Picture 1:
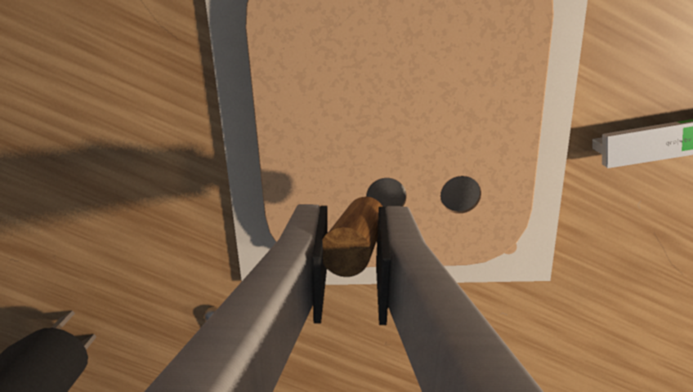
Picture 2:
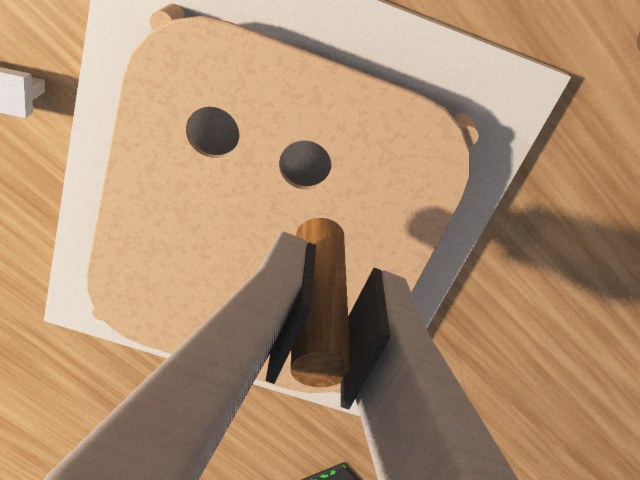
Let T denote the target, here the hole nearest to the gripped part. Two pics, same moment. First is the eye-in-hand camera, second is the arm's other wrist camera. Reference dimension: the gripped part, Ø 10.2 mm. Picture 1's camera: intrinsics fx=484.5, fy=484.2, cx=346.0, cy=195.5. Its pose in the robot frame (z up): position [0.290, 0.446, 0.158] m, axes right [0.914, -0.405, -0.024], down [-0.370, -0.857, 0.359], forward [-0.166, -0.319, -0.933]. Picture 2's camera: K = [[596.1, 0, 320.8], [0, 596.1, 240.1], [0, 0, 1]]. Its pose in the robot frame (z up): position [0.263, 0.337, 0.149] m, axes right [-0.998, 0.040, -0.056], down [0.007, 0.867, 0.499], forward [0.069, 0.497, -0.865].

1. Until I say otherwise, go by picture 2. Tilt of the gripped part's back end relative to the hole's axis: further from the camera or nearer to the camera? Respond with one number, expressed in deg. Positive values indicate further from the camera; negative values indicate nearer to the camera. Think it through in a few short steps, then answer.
Tip at [320, 236]
30 mm back along its center line: [320, 352]
If it were straight, that would be at [309, 324]
The difference has a component of 28.8 px further from the camera
At about 4.61 px/mm, that's 28.8 / 4.61 = 6.2 mm
Its back end leans asin(6.2 / 30) = 12° that way, so its tip points nearer to the camera
So: 12
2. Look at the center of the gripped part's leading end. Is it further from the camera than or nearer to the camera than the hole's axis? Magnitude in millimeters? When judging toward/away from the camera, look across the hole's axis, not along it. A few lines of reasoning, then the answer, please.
Picture 2: tip at [320, 236], hole at [305, 165]
Picture 1: tip at [365, 215], hole at [386, 196]
Let g be the gap along the axis, d the offset away from picture 2's camera, and s the offset to the right in picture 2
s ≈ 5.8 mm
In picture 2 it looks 13.8 mm out along the axis: 0.4 g + 0.92 d - 0.05 s = 13.8
In picture 1 it looks 4.1 mm out along the axis: 0.36 g - 0.93 d + 0.06 s = 4.1
Solving: g = 23.5 mm, d = 5.1 mm
So: Further, 5.1 mm
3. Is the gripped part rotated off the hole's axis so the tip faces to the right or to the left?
Left
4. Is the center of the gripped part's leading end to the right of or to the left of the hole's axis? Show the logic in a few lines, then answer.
Tip at [320, 236], hole at [305, 165]
Gap along the axis ≈ 23.6 mm
Pushed straight in, it lands at [325, 188]
Its miss has a component of 23.8 px to the right
Scale that way ≈ 4.13 px/mm
Offset = 23.8 / 4.13 = 5.8 mm
So: Right
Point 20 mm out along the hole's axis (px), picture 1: [390, 223]
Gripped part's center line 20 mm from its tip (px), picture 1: [354, 234]
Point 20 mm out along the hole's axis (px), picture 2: [297, 202]
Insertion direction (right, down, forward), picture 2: [0.06, -0.50, 0.86]
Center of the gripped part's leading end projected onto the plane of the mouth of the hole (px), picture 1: [364, 185]
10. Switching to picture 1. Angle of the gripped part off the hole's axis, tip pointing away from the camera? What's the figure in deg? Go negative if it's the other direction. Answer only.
11
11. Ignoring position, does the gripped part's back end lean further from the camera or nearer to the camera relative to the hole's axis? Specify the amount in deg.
Nearer, 11°
